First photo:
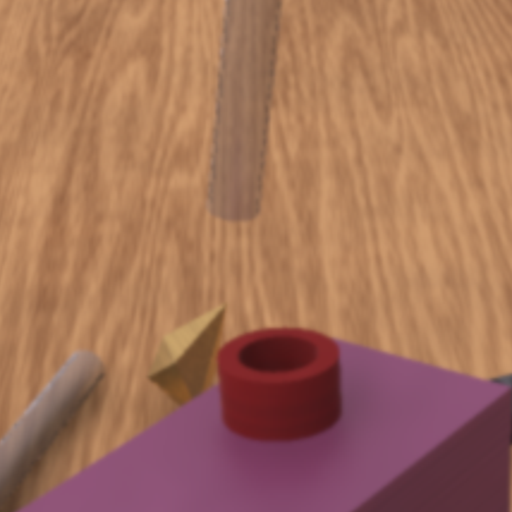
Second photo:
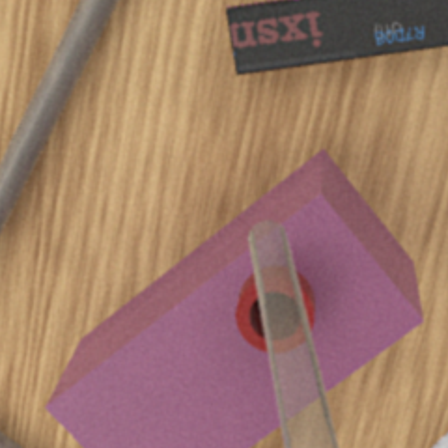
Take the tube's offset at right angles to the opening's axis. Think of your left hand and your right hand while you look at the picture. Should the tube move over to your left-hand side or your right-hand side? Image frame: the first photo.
It should move over to the right-hand side.

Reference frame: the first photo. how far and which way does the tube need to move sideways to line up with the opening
5 mm right

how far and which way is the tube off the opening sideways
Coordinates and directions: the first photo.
5 mm left

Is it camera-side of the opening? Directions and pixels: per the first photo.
No.

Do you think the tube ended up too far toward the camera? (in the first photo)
No

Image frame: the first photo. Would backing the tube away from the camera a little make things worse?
Yes

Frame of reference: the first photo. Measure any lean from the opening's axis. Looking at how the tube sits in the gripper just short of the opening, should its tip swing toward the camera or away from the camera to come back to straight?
Its tip should swing 4.8° toward the camera.

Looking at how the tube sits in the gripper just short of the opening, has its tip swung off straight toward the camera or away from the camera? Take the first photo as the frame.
Its tip has swung 4.8° away from the camera.

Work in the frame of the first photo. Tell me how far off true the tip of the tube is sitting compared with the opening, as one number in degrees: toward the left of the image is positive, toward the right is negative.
8.8°
